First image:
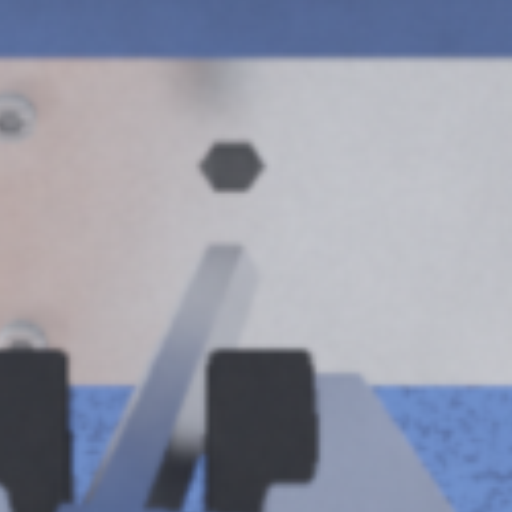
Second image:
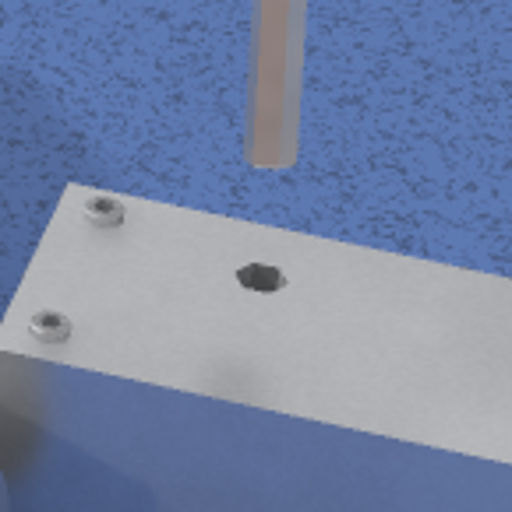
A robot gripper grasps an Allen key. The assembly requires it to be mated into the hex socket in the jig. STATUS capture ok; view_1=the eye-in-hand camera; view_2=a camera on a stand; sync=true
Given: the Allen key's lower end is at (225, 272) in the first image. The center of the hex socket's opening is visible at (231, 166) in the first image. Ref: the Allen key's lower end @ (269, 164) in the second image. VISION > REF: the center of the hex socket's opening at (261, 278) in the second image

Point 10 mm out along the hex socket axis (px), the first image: (235, 227)
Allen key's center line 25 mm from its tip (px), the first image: (188, 364)
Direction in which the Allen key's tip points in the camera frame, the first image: [0.14, -0.30, 0.94]
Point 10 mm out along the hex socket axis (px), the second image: (273, 203)
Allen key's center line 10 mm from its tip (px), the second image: (275, 75)
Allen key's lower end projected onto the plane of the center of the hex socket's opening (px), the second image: (250, 280)
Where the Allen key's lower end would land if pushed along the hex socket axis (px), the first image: (220, 175)

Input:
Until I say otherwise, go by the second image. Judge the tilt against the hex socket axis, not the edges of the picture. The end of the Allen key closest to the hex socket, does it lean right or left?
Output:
It leans right.

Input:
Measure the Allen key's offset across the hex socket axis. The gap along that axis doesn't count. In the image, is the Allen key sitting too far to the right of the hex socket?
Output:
No

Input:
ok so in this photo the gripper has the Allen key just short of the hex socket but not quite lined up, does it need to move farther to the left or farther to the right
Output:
farther to the right

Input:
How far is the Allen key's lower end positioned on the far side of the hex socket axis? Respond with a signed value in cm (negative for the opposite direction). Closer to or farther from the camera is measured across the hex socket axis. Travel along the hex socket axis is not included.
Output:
-0.08

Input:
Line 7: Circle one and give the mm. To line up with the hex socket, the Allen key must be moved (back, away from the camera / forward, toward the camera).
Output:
Back, away from the camera, 0.8 mm

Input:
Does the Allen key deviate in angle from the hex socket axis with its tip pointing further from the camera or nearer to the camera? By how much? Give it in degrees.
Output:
20° nearer

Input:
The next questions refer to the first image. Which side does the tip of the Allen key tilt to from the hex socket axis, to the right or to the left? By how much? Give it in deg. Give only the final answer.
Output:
7° right

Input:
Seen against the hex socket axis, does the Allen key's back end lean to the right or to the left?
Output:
Left
